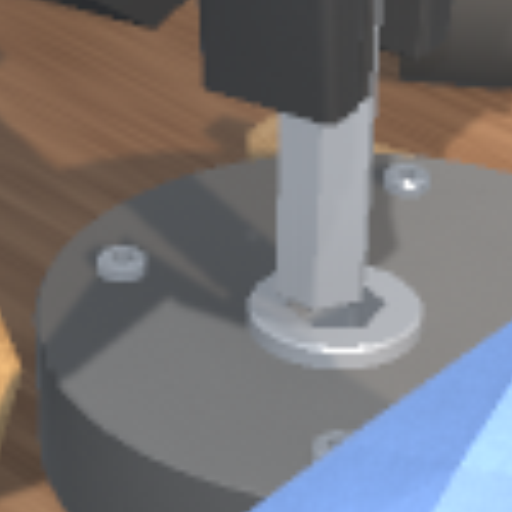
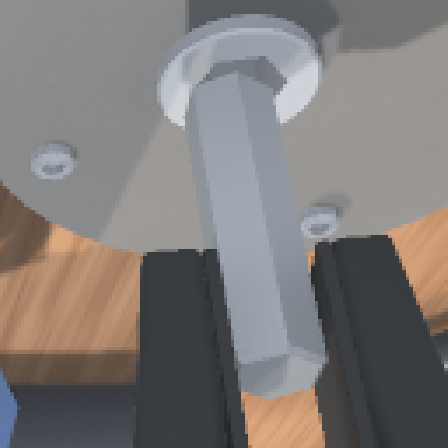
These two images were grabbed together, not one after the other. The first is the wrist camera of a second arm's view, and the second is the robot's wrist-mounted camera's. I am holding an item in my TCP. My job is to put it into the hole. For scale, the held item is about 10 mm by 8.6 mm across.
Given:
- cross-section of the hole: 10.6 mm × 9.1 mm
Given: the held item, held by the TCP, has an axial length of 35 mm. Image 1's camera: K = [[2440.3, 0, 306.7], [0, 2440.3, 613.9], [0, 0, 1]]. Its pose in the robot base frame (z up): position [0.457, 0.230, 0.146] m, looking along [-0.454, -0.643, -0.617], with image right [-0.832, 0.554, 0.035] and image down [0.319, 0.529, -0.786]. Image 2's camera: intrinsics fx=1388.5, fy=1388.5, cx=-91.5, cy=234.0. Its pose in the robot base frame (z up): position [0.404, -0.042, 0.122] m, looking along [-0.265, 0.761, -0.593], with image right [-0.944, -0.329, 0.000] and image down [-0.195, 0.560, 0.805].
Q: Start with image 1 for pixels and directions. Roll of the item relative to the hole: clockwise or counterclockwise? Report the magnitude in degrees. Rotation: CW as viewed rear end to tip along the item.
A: Counterclockwise, 18 deg
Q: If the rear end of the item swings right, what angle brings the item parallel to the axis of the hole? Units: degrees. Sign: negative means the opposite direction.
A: 0
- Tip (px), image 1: [320, 289]
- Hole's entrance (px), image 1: [335, 303]
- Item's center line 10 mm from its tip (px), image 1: [324, 201]
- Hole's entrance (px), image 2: [240, 87]
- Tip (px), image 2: [226, 98]
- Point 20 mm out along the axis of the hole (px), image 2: [267, 231]
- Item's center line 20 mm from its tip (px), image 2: [253, 245]
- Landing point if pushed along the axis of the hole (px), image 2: [224, 83]
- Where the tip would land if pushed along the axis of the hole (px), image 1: [319, 308]
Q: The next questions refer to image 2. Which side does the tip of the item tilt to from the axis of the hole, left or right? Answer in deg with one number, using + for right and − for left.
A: 0
